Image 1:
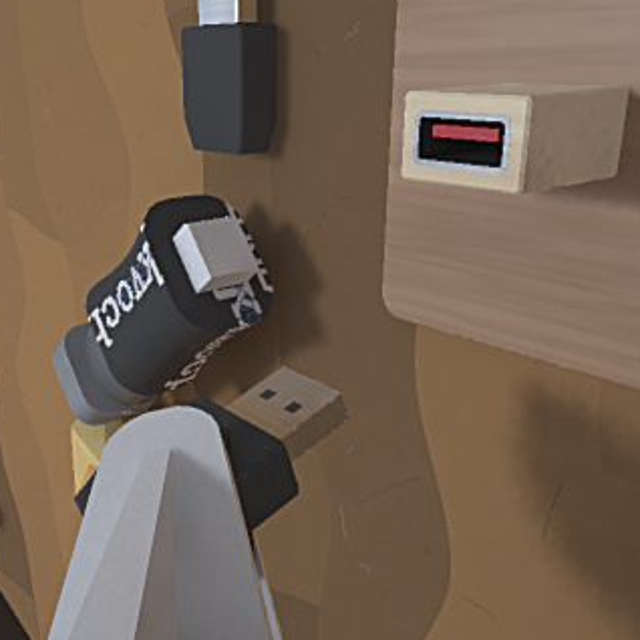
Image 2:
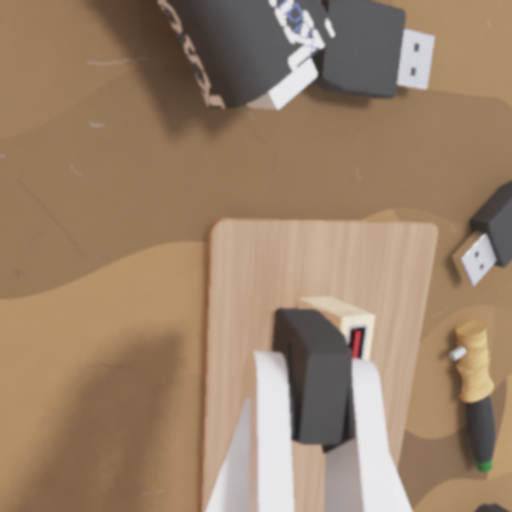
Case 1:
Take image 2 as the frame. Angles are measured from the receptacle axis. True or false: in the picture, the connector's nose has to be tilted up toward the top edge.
False

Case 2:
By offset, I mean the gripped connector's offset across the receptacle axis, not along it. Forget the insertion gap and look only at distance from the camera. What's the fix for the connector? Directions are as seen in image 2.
Move it away from the camera.

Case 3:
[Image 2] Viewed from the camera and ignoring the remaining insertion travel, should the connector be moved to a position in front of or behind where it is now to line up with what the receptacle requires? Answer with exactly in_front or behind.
behind

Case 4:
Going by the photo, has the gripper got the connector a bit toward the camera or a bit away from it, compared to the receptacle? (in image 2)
A bit toward the camera, 33.0 mm.

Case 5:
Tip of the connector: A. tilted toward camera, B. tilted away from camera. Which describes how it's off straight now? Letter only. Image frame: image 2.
B

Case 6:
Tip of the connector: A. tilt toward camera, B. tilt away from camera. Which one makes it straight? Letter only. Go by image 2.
A

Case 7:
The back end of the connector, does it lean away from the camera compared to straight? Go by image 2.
No

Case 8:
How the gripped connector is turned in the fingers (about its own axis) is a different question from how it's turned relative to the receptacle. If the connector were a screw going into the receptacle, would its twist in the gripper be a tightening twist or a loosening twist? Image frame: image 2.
It would be a loosening twist of 3 degrees.
